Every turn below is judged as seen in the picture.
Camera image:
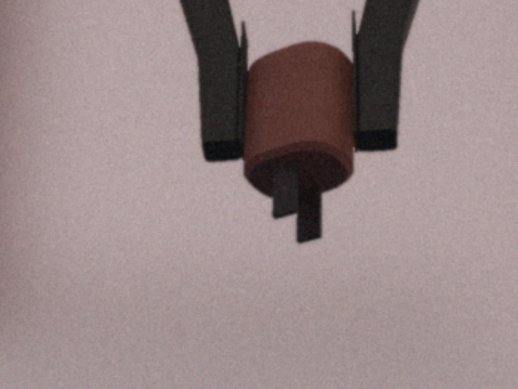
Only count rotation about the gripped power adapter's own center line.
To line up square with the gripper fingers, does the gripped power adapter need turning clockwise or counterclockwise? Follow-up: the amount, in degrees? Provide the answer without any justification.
Clockwise, 22.8 deg
